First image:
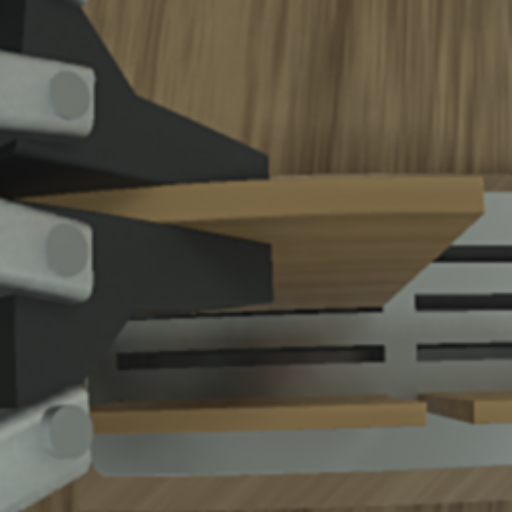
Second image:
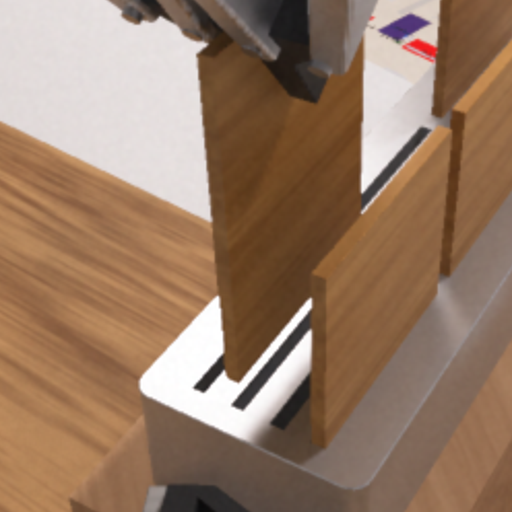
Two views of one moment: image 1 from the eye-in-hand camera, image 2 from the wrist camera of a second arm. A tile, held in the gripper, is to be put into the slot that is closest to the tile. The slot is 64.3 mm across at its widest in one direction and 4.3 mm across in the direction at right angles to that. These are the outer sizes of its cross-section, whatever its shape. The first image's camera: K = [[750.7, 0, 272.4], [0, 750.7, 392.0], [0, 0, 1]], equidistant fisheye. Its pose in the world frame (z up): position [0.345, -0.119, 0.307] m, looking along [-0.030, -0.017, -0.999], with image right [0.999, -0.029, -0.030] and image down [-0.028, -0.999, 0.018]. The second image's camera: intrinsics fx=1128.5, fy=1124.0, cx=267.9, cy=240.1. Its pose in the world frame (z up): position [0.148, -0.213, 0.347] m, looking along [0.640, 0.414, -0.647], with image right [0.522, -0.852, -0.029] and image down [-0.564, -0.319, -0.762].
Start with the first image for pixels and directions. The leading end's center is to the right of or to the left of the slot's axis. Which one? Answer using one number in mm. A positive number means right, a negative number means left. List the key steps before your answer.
Leading end at (239, 302), slot at (248, 307)
Gap along the axis ≈ 11.1 mm
Pushed straight in, it lands at (243, 307)
Its miss has a component of 5.2 px left
Scale that way ≈ 4.21 px/mm
Offset = 5.2 / 4.21 = 1.2 mm
Answer: -1.2
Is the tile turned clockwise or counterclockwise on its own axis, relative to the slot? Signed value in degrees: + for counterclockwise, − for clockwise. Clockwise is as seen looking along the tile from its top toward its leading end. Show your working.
Across its leading end, its midline runs from (100, 309) to (382, 297)
Matched to the slot, that would run from (100, 308) to (382, 298)
So it's rolled about 0°
Answer: 0
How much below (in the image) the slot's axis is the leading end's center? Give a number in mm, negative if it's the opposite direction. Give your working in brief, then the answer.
Leading end at (239, 302), slot at (248, 307)
Gap along the axis ≈ 11.1 mm
Pushed straight in, it lands at (243, 307)
Its miss has a component of 0.1 px toward the bottom of the picture
Scale that way ≈ 4.19 px/mm
Offset = 0.1 / 4.19 = 0.0 mm
Answer: 0.0
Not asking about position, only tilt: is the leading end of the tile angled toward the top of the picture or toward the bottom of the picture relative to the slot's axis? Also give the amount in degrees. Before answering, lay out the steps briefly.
Leading end at (239, 302)
50 mm back along its center line: (215, 268)
If it were straight, that would be at (215, 270)
The difference has a component of 2.5 px toward the top of the picture
At about 6.3 px/mm, that's 2.5 / 6.3 = 0.4 mm
Its top leans asin(0.4 / 50) = 0° that way
Answer: 0°
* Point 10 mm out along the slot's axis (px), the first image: (245, 303)
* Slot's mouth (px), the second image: (300, 331)
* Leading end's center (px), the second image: (297, 304)
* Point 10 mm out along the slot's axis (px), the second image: (300, 304)
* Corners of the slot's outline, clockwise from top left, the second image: (349, 260), (363, 265), (243, 412), (229, 405)
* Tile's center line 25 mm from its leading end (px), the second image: (295, 231)
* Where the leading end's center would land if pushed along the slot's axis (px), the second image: (298, 333)
